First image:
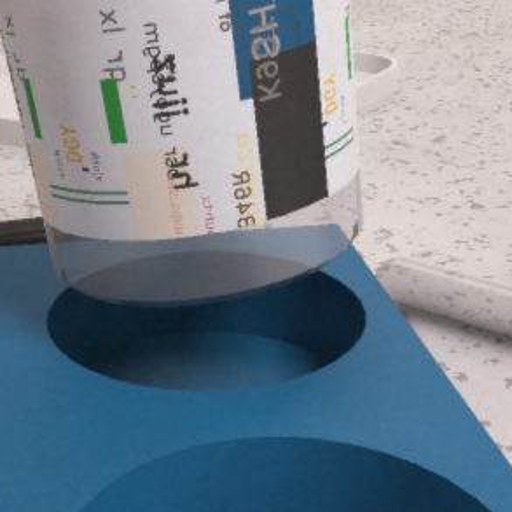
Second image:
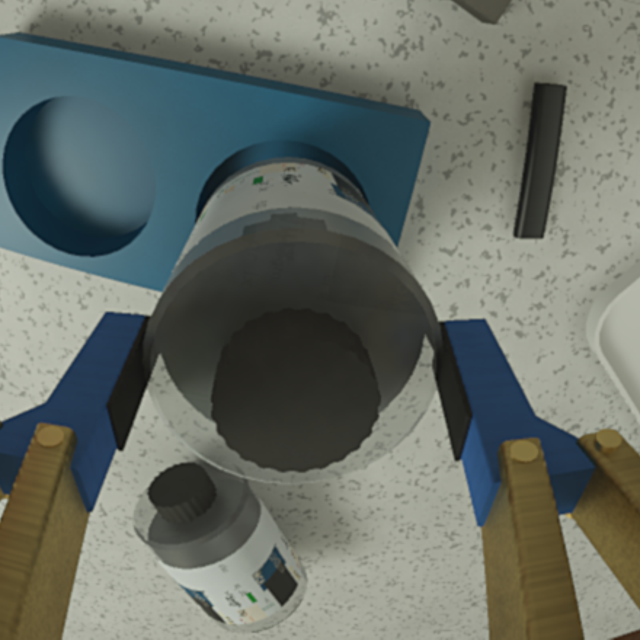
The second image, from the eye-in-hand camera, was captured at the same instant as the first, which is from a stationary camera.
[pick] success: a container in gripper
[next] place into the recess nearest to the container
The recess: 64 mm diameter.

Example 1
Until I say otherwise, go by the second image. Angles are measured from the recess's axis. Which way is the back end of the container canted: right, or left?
It's canted right.
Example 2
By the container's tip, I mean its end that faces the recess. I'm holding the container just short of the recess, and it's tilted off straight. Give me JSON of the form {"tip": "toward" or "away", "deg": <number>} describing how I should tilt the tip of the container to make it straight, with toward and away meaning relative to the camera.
{"tip": "toward", "deg": 7.0}
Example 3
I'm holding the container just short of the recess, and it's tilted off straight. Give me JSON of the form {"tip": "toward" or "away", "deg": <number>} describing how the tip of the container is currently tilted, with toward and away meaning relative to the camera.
{"tip": "away", "deg": 7.0}
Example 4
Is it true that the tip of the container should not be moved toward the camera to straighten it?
No
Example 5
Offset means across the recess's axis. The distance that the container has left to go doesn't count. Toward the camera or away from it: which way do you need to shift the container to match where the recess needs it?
Toward
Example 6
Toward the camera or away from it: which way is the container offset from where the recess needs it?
Away
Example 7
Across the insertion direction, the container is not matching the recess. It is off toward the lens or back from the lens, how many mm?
Back from the lens, 1 mm.
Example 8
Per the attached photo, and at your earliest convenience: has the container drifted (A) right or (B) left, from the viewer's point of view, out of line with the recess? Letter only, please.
A
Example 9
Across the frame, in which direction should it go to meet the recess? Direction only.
left
